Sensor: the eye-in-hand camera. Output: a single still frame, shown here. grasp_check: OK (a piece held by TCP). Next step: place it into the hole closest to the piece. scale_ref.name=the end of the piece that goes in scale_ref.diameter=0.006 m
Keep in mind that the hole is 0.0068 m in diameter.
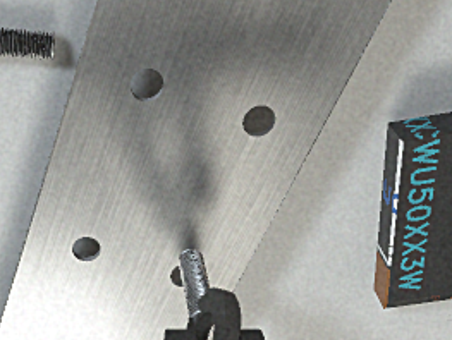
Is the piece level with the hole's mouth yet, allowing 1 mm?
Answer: Yes
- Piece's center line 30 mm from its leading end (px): (207, 337)
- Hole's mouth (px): (184, 275)
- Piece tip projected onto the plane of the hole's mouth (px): (190, 258)
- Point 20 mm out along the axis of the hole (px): (193, 326)
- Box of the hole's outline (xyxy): [170, 263, 198, 287]
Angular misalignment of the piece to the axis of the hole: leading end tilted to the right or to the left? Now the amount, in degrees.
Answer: Left, 0.7°
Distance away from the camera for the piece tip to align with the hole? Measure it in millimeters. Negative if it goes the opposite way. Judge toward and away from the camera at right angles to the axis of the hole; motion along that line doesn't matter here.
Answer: +4.6
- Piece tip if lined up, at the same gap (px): (184, 276)
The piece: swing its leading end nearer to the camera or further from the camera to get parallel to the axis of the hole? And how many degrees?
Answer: 0.0°
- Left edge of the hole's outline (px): (170, 278)
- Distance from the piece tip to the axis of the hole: 5.1 mm
